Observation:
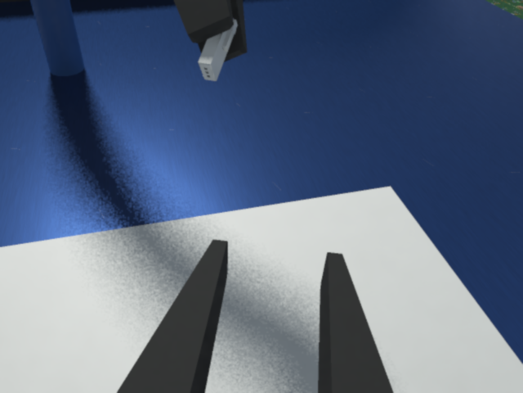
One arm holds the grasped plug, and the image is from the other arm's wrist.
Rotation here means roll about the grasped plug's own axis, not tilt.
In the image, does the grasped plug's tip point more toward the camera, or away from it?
Toward

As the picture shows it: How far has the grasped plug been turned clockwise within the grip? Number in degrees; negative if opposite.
11

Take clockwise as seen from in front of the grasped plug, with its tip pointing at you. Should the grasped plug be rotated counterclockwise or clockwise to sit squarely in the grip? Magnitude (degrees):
Counterclockwise, 11°
